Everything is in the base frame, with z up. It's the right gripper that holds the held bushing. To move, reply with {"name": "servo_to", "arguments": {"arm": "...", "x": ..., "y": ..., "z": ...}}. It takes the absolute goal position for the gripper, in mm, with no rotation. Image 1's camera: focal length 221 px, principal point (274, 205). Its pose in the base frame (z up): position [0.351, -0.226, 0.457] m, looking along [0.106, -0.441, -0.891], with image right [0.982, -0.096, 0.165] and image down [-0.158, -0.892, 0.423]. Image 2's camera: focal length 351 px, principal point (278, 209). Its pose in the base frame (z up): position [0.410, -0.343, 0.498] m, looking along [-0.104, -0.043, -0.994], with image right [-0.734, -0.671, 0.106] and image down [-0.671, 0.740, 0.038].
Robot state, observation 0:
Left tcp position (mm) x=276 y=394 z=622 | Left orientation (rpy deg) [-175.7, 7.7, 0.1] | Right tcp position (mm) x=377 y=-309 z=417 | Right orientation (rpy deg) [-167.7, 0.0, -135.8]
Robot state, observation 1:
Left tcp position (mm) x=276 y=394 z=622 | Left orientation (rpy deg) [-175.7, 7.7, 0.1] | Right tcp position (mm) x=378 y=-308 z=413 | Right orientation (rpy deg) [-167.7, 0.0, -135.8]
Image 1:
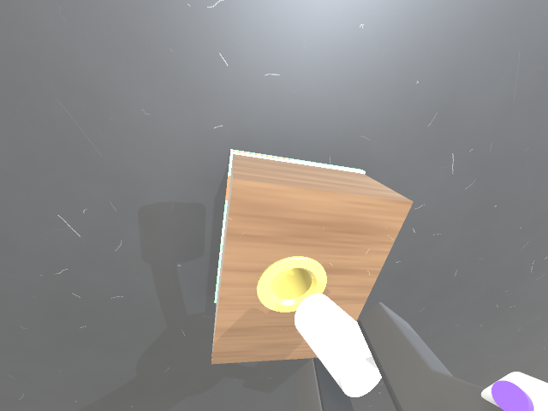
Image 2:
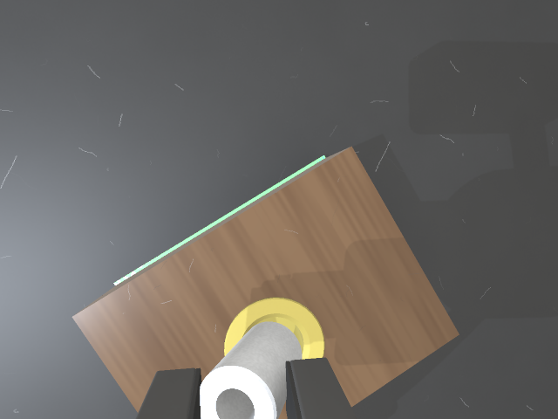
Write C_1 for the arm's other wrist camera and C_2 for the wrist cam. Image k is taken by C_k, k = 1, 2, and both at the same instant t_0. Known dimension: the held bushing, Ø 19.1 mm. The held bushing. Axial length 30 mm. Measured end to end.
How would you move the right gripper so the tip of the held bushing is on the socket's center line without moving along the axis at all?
{"name": "servo_to", "arguments": {"arm": "right", "x": 372, "y": -306, "z": 413}}

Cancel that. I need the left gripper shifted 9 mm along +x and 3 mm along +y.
{"name": "servo_to", "arguments": {"arm": "left", "x": 285, "y": 397, "z": 622}}
